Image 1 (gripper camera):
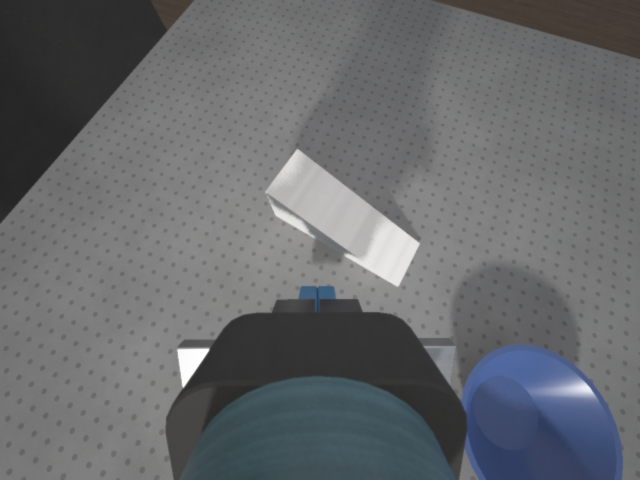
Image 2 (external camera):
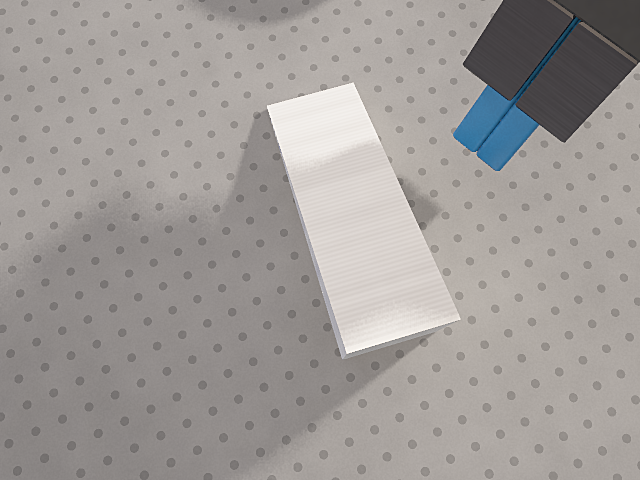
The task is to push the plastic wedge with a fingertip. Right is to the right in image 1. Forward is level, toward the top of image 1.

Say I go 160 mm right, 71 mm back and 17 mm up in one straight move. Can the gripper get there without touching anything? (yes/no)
no
